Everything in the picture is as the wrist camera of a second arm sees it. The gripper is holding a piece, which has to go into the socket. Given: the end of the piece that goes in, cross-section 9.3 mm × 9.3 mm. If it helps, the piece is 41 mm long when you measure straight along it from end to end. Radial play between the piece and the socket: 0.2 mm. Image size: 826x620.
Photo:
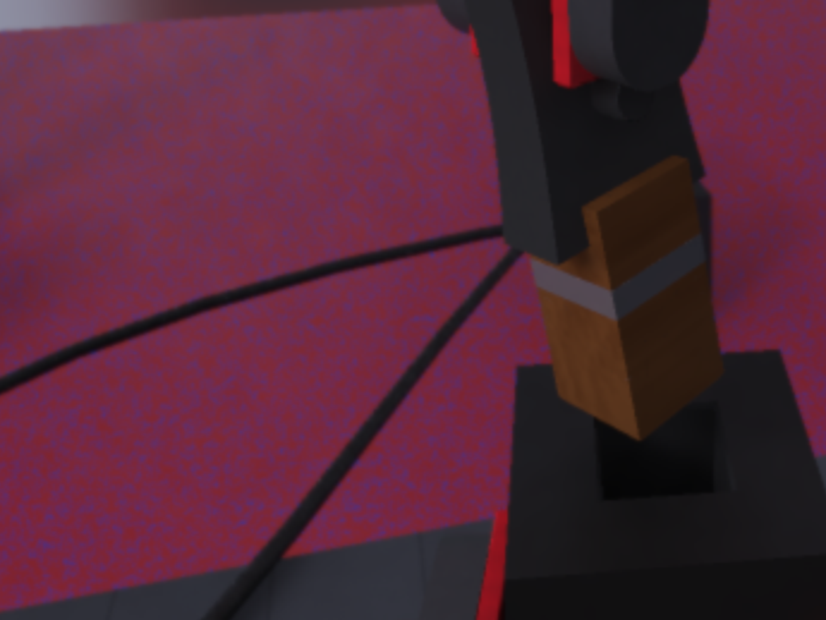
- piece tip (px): (642, 388)
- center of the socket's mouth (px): (661, 447)
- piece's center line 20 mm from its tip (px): (598, 153)
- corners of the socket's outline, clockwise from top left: (597, 411), (714, 403), (732, 487), (602, 497)
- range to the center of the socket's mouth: 9.6 cm
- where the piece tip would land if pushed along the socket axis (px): (642, 441)
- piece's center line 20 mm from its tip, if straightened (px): (639, 152)
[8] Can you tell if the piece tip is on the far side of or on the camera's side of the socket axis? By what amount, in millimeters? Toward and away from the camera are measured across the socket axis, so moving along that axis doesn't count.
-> far side, 1 mm
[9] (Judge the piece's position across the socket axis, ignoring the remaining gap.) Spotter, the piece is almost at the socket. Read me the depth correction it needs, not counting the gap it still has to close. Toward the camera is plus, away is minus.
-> +1 mm
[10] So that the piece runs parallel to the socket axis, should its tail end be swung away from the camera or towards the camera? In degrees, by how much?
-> towards, 2 deg
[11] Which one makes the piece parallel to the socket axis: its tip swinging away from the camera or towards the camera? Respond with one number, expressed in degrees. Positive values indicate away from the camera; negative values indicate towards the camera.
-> +2
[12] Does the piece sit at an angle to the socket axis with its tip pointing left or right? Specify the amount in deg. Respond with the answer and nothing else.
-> right, 9 deg
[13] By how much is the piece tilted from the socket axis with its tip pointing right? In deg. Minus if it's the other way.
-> +9
